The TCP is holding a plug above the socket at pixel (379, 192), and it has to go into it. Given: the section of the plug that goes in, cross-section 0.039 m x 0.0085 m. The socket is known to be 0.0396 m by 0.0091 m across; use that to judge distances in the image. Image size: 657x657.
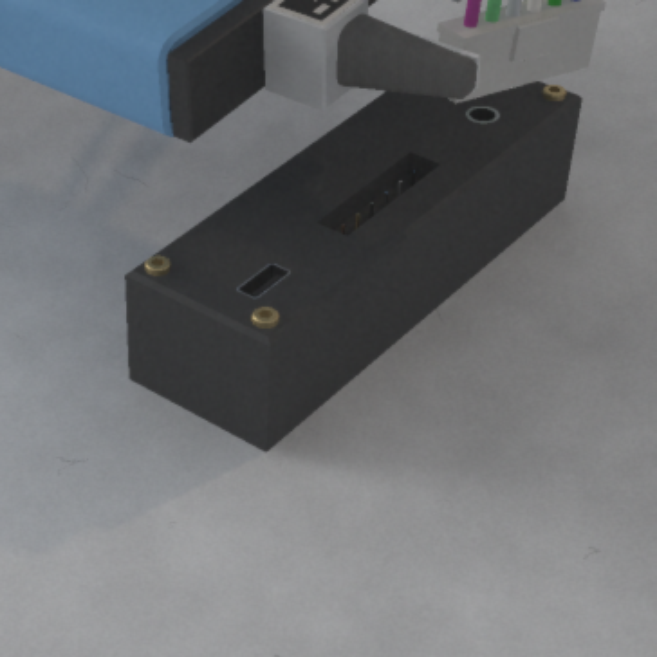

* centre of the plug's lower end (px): [510, 78]
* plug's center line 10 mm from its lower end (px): [518, 37]
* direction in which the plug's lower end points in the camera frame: [-0.01, 0.78, 0.62]
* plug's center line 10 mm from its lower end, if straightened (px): [516, 38]
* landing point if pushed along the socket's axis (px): [493, 201]
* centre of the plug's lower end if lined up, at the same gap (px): [390, 71]
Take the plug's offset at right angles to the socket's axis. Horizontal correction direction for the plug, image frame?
left
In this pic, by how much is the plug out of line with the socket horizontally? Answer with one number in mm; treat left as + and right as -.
-27.1 mm
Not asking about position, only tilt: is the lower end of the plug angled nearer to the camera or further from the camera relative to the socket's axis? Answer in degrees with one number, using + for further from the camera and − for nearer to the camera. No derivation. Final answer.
-4
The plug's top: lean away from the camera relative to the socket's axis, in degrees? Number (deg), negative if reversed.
4
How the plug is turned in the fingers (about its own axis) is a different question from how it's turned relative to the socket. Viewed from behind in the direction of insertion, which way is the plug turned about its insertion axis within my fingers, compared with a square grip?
Clockwise
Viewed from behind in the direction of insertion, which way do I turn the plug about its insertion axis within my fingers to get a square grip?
Anticlockwise
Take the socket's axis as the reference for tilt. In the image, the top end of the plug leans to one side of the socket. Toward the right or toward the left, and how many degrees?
Toward the right, 3°
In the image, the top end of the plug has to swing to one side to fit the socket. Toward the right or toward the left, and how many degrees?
Toward the left, 3°
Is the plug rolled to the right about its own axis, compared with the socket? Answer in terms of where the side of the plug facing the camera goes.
no
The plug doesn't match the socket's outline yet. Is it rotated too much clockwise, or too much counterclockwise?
It's rotated too much clockwise.
